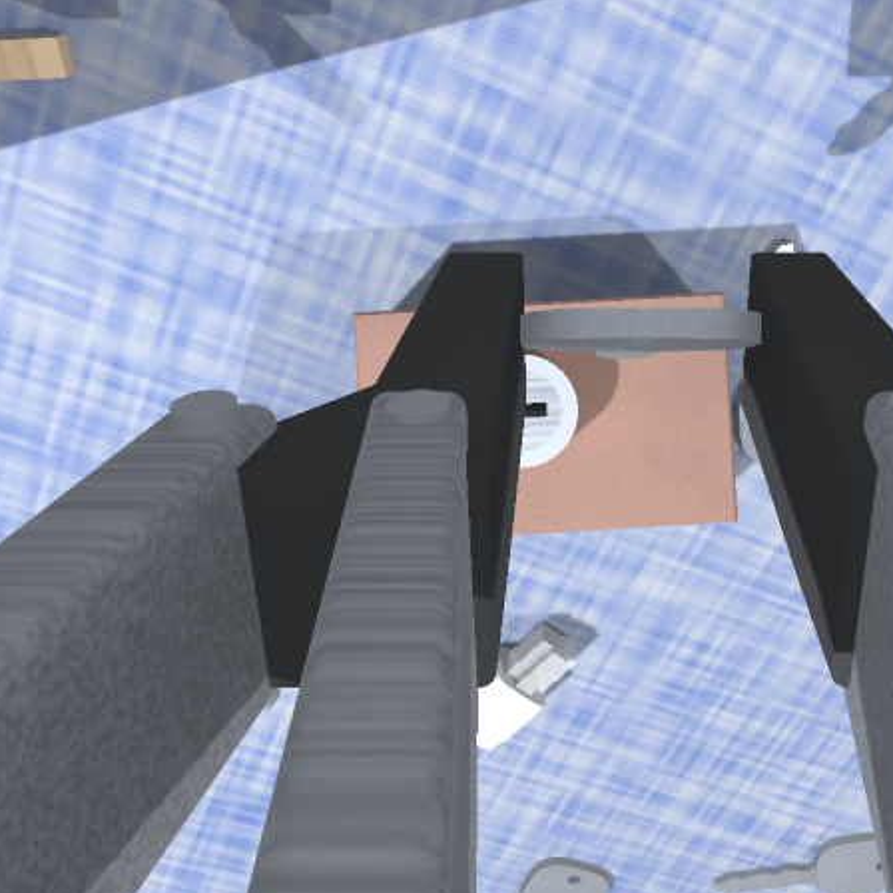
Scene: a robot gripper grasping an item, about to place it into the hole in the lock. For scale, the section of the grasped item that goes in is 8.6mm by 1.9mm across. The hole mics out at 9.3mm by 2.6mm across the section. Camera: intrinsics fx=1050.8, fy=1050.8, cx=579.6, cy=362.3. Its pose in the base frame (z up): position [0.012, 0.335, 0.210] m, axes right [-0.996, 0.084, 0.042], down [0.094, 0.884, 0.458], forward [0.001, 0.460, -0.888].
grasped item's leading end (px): [617, 352]
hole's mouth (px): [521, 410]
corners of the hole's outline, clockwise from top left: [495, 405], [546, 402], [547, 416], [496, 419]
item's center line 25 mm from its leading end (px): [627, 342]
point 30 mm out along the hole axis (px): [513, 418]
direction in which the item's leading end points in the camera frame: [-0.02, 0.04, 1.00]
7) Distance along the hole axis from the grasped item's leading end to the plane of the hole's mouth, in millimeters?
Can't tell exactly when looking along the axis: about 17 to 37 mm. A look from the side would help.
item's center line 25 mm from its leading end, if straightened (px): [627, 349]
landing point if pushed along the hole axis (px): [607, 355]
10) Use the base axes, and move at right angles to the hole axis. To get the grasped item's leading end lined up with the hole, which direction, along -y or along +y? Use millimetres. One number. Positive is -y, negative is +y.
-7.5
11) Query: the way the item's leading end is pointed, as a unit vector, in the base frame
[0.02, 0.49, -0.87]
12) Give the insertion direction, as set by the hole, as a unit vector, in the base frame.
[0.02, 0.46, -0.89]
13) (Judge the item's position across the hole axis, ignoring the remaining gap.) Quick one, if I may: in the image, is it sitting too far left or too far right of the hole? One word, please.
right
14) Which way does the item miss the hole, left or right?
right
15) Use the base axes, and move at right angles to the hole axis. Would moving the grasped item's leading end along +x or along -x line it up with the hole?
+x
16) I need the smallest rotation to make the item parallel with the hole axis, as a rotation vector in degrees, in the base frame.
[-2, 0, 0]
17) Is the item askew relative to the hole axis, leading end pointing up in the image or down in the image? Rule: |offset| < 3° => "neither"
neither
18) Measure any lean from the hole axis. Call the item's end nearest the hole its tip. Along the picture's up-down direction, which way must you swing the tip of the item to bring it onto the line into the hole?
Upward
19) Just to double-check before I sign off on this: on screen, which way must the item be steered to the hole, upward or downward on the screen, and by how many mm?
Downward, 10.2 mm
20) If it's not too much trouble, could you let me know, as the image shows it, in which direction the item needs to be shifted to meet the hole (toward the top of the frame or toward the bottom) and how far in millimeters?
Toward the bottom of the frame, 10.2 mm
